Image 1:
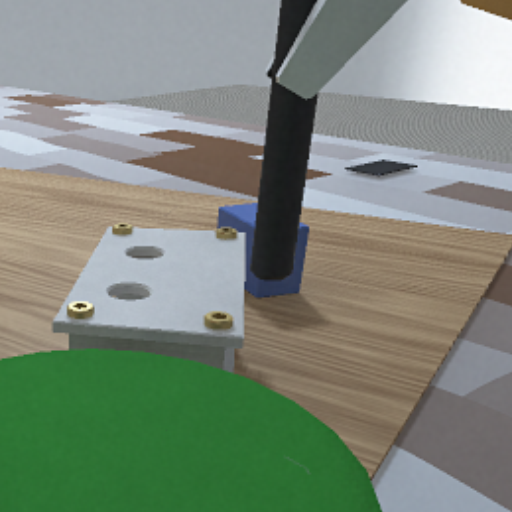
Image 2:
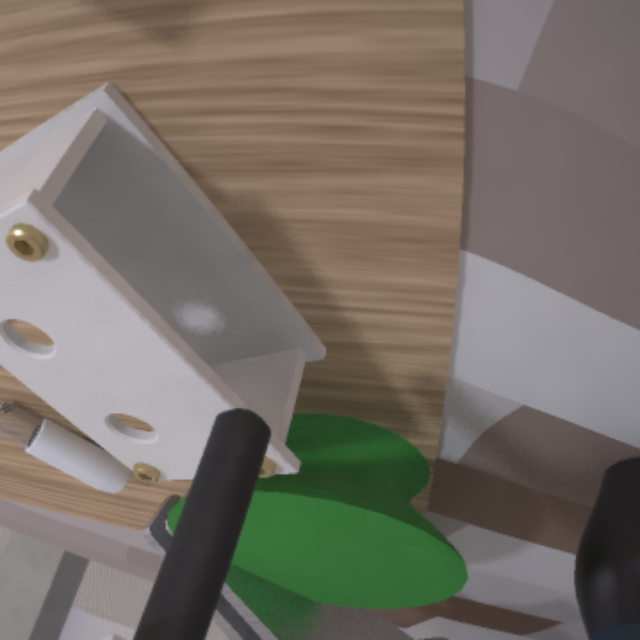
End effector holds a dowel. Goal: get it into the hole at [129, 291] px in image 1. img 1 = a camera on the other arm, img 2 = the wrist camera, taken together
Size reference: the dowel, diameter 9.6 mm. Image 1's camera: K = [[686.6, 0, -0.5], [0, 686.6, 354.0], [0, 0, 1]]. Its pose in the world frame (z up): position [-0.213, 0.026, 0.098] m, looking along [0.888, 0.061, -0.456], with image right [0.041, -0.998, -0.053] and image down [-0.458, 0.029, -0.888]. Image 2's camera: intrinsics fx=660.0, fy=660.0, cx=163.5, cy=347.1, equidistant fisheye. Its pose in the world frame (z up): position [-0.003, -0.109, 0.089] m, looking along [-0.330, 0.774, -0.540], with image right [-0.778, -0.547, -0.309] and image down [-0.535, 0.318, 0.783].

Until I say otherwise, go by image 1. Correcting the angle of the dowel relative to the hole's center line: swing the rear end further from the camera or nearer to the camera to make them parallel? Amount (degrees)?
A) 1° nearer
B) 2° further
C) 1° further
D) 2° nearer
D
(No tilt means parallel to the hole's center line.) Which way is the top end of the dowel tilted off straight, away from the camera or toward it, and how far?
Away from the camera, 2 degrees
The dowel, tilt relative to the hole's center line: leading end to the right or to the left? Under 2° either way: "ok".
ok
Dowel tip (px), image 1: (270, 276)
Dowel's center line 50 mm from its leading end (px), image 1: (299, 48)
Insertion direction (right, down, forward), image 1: [0.05, 0.89, 0.46]
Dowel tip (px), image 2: (245, 420)
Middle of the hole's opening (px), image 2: (131, 429)
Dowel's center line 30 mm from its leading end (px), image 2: (187, 588)
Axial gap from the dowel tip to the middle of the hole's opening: 4.3 mm
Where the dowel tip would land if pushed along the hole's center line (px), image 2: (251, 398)
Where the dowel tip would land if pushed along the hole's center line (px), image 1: (268, 293)
